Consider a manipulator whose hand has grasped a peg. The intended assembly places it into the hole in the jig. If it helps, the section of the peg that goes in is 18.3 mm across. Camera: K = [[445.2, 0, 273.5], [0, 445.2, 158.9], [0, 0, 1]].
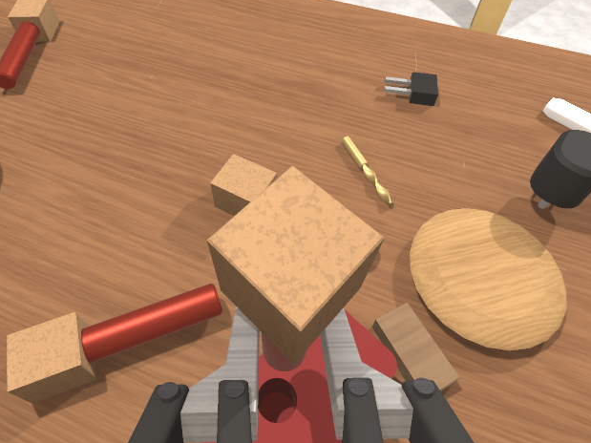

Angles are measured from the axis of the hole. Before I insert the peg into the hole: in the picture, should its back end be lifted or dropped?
Lifted
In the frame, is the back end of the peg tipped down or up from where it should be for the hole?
down
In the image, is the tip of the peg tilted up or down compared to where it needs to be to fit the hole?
up
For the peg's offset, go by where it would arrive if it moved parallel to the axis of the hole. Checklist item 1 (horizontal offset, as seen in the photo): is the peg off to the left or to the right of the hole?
Right
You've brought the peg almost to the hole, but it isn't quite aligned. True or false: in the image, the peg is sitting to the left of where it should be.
False
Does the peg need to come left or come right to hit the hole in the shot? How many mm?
Left, 2.9 mm
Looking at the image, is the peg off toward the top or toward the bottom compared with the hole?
It's off toward the top of the image.
